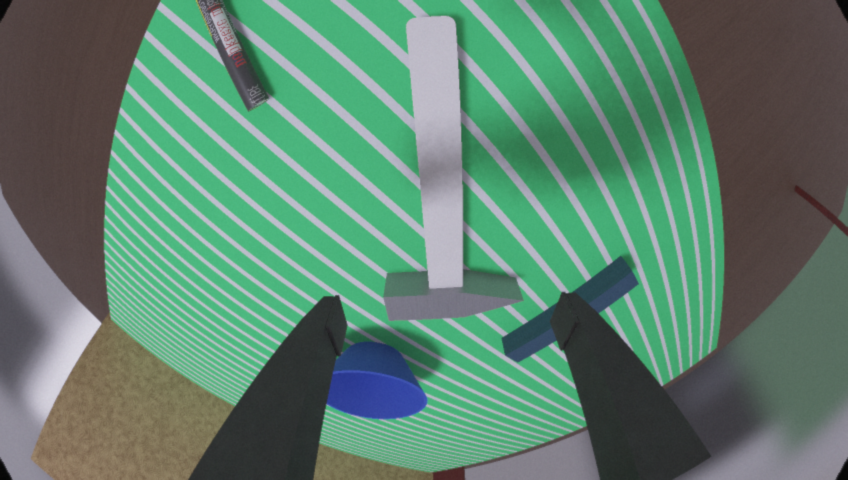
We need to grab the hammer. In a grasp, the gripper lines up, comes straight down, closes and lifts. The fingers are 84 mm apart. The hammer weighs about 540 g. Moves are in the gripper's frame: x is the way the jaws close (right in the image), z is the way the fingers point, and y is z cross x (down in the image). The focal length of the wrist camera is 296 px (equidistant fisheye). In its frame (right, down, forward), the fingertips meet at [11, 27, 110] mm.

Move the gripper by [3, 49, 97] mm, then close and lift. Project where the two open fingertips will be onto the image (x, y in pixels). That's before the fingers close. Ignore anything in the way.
[386, 256] and [499, 256]

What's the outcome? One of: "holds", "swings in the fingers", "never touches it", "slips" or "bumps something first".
holds

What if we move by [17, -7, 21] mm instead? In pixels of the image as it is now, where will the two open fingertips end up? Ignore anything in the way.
[391, 263] and [577, 260]

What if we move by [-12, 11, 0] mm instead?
[321, 326] and [521, 326]
